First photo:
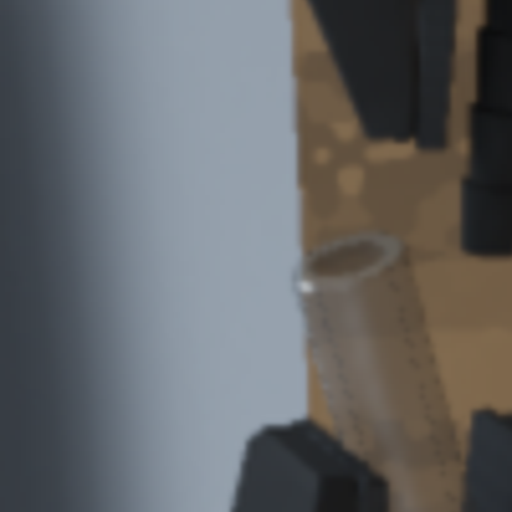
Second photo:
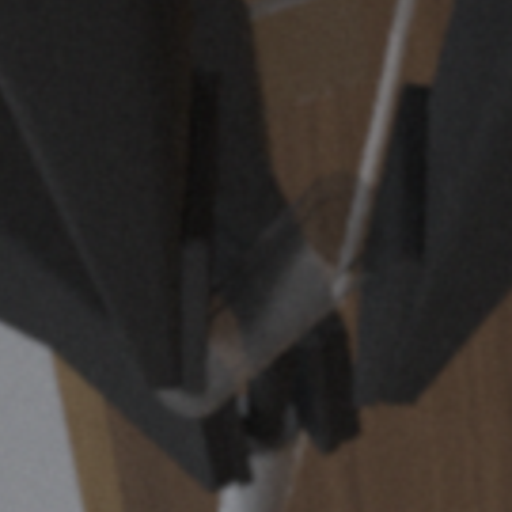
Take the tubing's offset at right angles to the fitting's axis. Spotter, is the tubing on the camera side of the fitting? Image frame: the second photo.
Yes
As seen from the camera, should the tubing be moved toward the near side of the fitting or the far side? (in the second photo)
far
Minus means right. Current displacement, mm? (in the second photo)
9.7 mm
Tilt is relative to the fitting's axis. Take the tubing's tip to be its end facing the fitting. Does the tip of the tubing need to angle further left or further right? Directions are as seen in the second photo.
Further right
